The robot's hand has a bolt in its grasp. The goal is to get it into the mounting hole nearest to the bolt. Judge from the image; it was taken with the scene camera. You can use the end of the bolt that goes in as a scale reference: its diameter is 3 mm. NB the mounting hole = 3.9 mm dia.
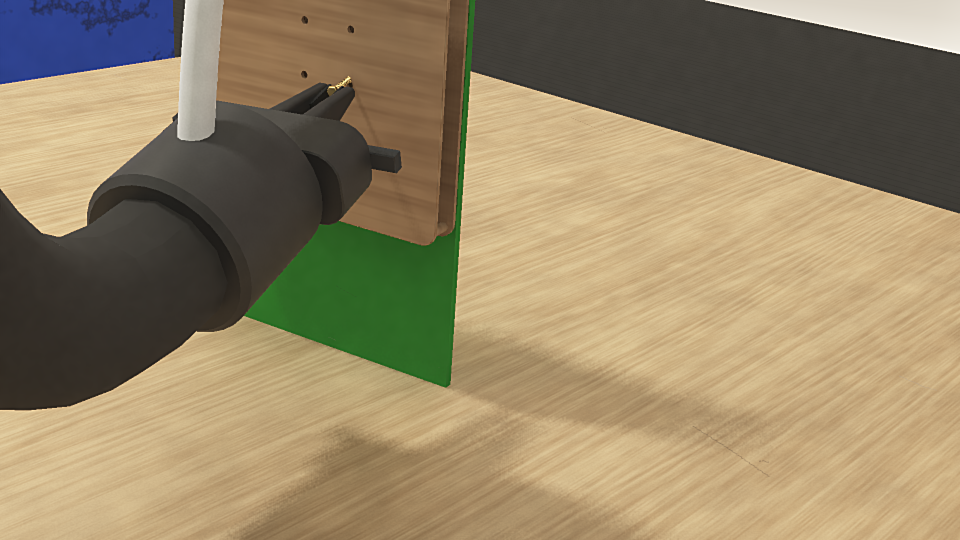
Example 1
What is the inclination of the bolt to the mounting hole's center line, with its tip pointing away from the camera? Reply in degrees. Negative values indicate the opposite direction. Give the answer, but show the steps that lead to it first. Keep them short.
Tip at [348, 79]
20 mm back along its center line: [335, 89]
If it were straight, that would be at [322, 87]
The difference has a component of 9.9 px toward the camera
At about 1.67 px/mm, that's 9.9 / 1.67 = 5.9 mm
Its tail end leans asin(5.9 / 20) = 17° that way, so its tip points away from the camera
So: +17
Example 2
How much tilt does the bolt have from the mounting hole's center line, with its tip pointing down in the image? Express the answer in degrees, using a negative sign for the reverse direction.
-7
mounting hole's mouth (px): [349, 85]
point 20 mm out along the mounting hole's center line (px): [323, 93]
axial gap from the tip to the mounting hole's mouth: 0.6 mm
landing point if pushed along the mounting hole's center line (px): [349, 79]
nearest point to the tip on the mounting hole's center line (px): [348, 85]
